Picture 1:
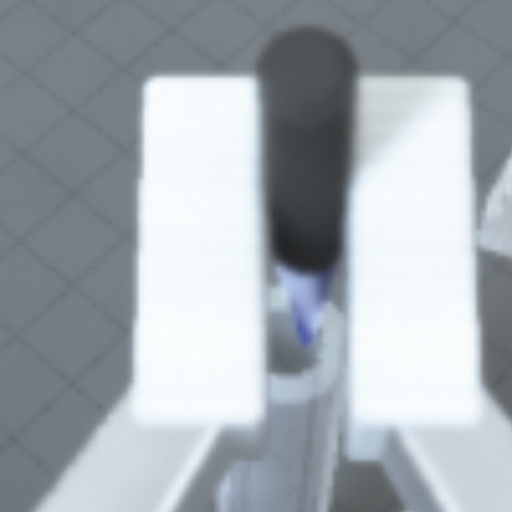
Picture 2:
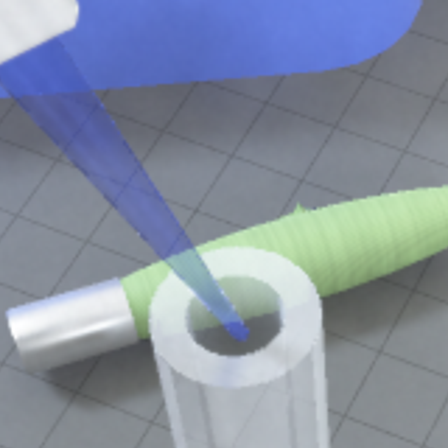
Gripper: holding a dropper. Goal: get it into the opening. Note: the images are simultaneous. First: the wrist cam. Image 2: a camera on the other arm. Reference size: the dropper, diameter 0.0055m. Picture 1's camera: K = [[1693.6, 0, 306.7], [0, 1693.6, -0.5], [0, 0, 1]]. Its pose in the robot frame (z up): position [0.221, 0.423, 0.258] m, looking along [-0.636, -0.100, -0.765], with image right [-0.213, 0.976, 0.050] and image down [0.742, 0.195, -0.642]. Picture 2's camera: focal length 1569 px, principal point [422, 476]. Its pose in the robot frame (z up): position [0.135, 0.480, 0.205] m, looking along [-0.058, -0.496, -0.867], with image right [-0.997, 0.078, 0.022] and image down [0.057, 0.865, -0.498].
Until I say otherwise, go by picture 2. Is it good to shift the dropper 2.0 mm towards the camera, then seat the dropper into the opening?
Not yet. That move goes the wrong way. Swing the dropper's rear end 19° right, pivoting on its tip. Shift the dropper 2.0 mm away from the camera. Then push it straight in.
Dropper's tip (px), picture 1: [307, 341]
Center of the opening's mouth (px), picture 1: [286, 342]
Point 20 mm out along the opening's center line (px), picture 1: [295, 231]
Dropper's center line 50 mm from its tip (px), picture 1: [307, 213]
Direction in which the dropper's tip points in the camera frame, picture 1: [0.00, 0.36, 0.93]
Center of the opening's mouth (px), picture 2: [235, 315]
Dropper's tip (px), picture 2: [241, 334]
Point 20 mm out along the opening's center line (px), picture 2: [209, 127]
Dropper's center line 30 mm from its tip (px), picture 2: [31, 63]
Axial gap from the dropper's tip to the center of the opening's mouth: 0.3 mm
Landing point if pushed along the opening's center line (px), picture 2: [242, 337]
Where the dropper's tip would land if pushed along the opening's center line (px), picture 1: [307, 342]
